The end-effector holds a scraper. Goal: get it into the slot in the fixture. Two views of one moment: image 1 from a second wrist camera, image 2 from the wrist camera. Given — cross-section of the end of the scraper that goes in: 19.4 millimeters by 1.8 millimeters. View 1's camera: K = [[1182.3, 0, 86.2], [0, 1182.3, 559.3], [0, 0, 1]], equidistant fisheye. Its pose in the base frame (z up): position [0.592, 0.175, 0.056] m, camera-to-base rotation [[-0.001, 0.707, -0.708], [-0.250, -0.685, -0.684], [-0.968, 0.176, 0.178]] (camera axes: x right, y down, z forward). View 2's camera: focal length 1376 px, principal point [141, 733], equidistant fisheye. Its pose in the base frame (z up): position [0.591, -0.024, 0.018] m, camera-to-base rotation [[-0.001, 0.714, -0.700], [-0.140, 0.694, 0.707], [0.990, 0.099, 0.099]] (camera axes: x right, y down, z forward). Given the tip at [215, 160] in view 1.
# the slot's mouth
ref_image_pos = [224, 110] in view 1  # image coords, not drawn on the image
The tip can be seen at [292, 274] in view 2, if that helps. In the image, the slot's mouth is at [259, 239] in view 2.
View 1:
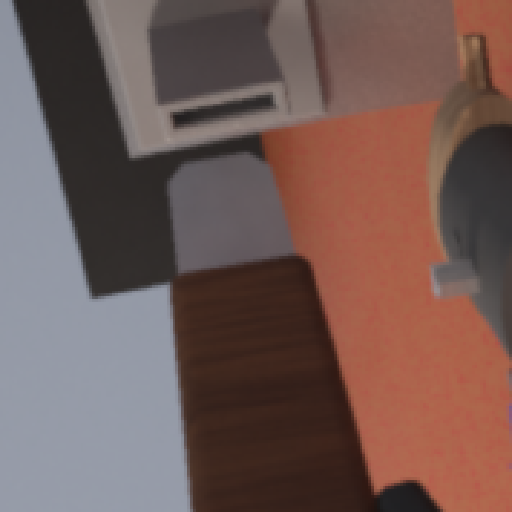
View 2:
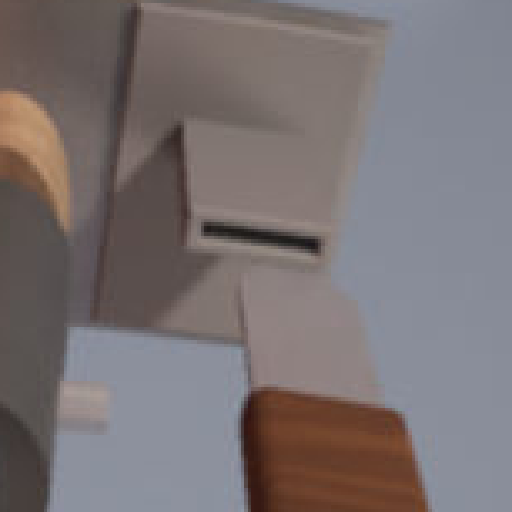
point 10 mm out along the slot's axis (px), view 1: [229, 130]
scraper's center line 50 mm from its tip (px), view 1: [244, 299]
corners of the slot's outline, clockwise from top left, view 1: [173, 113], [273, 93], [276, 107], [176, 127]
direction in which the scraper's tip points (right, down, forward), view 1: [0.00, -0.71, 0.70]
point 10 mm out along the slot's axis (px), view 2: [263, 264]
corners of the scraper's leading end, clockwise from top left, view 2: [256, 265], [329, 279], [328, 284], [255, 270]
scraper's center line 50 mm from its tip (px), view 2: [325, 439]
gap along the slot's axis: 17 mm
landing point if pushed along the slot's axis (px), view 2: [283, 231]
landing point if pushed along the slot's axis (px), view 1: [208, 123]

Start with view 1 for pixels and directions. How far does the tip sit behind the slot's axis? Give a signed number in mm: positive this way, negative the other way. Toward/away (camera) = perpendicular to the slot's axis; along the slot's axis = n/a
2

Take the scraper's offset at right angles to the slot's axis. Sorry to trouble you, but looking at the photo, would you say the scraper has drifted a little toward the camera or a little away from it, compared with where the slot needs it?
away

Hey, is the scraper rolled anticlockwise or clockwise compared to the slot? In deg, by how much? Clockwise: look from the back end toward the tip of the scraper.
clockwise, 2 degrees

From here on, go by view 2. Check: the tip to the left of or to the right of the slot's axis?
right
